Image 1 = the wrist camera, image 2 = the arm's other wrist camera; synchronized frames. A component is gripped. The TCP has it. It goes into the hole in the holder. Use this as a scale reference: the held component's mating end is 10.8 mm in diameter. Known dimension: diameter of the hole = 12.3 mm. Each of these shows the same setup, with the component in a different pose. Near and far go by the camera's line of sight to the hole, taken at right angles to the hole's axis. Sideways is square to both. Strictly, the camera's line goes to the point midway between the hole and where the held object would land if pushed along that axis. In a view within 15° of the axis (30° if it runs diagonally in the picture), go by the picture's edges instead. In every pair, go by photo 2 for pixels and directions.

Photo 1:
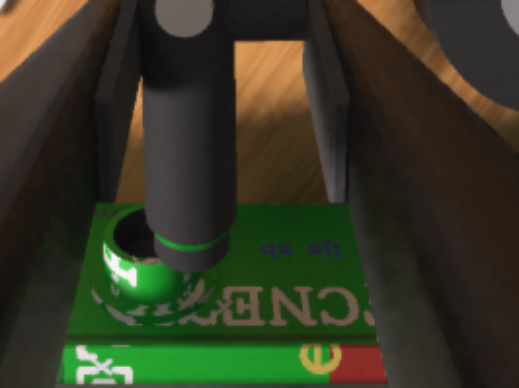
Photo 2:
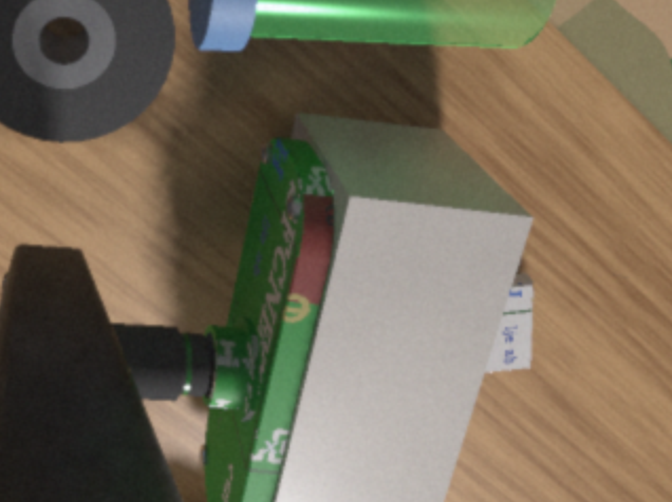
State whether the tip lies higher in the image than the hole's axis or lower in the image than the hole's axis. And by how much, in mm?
Lower, 0.1 mm
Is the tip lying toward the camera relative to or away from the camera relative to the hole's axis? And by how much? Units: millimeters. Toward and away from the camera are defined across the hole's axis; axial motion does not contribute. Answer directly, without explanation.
Toward, 10.0 mm
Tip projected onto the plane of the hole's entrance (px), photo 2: [220, 366]

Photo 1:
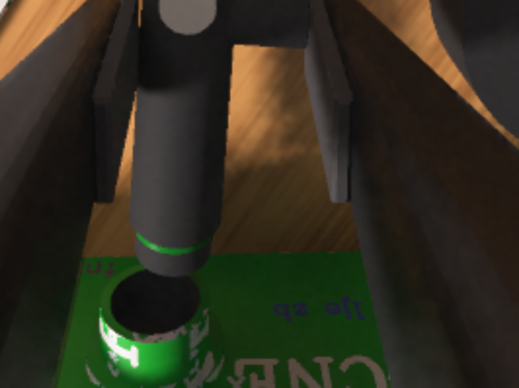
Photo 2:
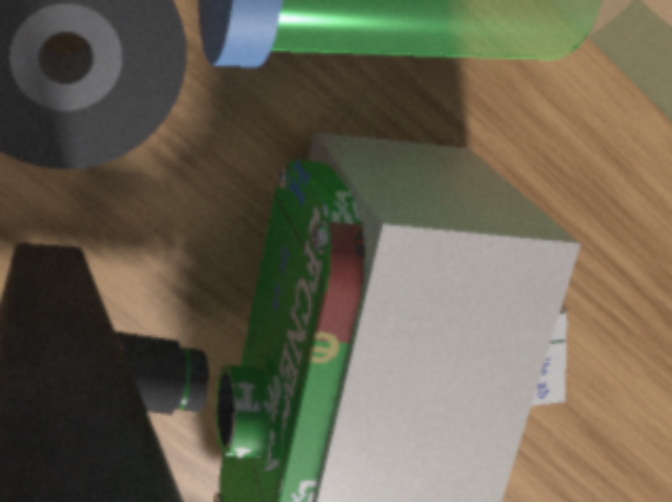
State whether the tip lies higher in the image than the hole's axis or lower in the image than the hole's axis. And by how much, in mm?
Higher, 4.3 mm
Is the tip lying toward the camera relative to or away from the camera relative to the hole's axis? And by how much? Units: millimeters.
Away, 1.6 mm
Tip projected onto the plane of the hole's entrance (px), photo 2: [223, 382]

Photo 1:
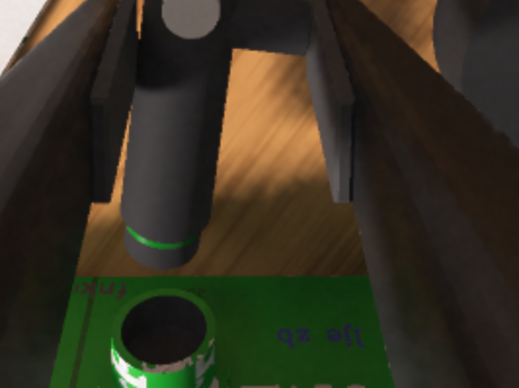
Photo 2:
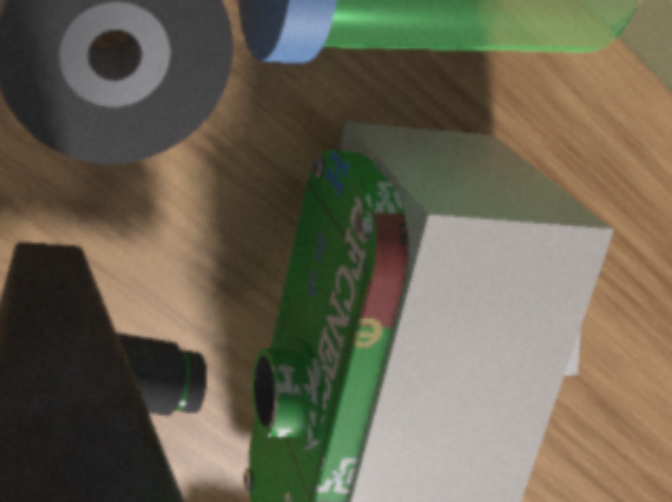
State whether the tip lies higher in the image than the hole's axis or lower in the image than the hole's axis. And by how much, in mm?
Higher, 0.8 mm
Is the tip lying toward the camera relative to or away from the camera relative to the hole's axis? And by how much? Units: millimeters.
Away, 1.4 mm
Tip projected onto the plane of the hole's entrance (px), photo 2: [261, 386]

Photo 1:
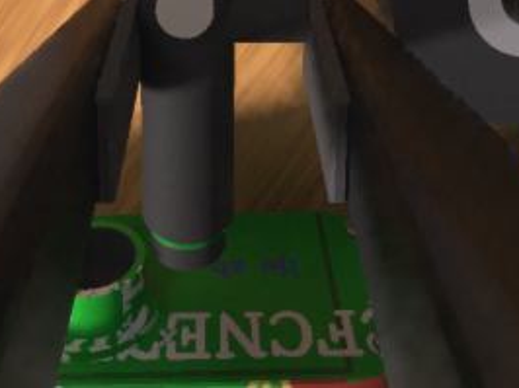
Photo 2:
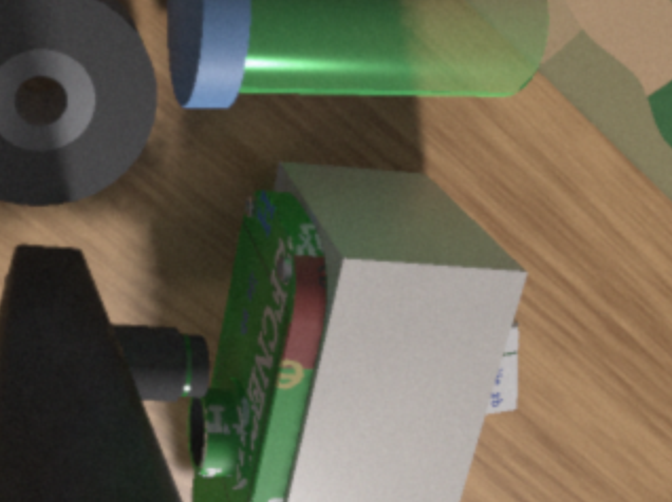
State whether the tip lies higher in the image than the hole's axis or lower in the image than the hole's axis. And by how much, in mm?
Higher, 11.0 mm
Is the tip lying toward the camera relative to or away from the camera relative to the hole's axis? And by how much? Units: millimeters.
Toward, 7.9 mm
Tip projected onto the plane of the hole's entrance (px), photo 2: [206, 365]

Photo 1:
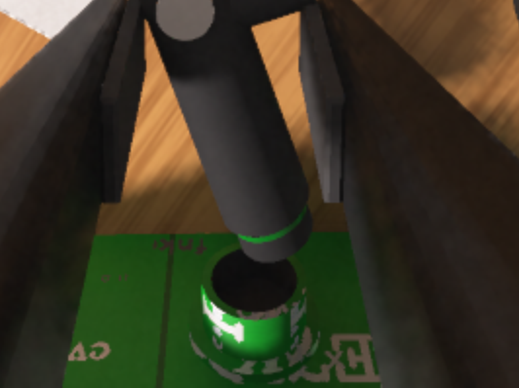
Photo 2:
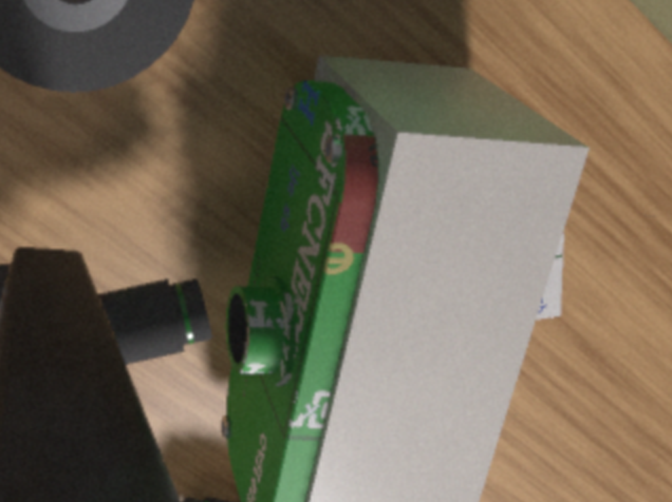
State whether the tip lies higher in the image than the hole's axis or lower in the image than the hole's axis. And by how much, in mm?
Higher, 3.1 mm
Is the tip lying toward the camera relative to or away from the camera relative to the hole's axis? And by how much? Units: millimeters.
Toward, 1.6 mm
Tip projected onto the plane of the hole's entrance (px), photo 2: [239, 309]
